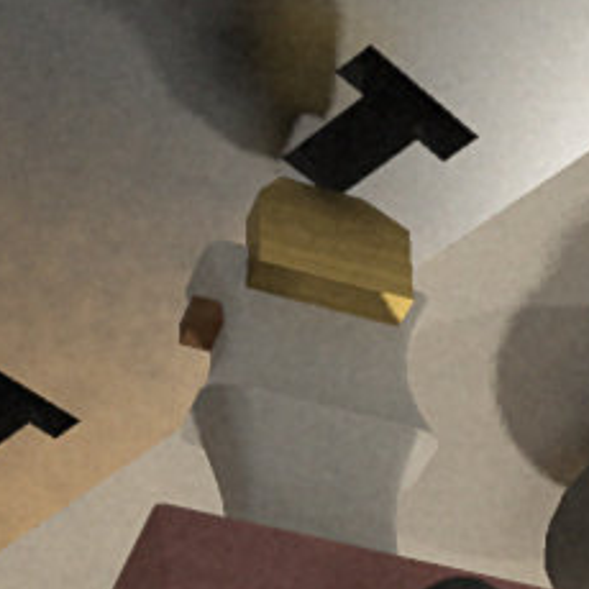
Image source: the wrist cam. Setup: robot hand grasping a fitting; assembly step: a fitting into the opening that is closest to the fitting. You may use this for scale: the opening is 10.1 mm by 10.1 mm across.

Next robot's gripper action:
Turn the fitting 25° clockwise, as seen from its rear end. Move the fitting 3.8 mm right and 3.5 mm closer to the camera. Then guide it straight in.
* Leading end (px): [306, 218]
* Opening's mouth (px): [365, 136]
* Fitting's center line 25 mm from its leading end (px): [310, 531]
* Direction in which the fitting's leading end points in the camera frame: [0.00, -0.81, 0.59]
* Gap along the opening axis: 3.5 mm
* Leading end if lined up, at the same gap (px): [367, 174]
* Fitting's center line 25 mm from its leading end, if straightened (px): [310, 531]
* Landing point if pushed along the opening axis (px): [306, 180]
